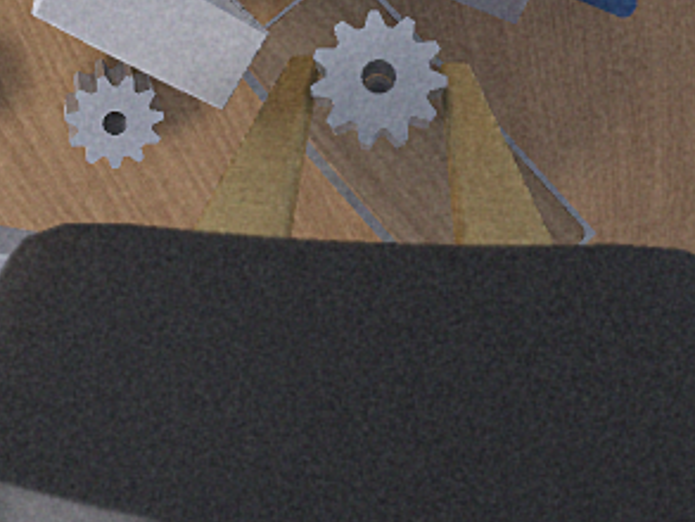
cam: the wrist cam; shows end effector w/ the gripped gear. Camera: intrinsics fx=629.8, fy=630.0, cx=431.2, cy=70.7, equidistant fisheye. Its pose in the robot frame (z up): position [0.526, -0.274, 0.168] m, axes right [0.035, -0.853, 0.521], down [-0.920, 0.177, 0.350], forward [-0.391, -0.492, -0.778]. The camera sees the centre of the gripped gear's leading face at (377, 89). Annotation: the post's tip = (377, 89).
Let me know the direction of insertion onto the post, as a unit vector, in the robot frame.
[-0.58, -0.36, -0.73]

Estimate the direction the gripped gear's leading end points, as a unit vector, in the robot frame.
[-0.58, -0.36, -0.73]

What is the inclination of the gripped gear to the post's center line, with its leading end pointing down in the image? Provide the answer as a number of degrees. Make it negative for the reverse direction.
0

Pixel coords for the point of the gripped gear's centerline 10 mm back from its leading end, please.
(378, 79)

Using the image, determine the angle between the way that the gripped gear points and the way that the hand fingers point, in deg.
44

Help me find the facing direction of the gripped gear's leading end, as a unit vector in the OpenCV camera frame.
[-0.09, 0.21, 0.97]

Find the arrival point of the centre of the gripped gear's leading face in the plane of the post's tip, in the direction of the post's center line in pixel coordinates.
(377, 89)
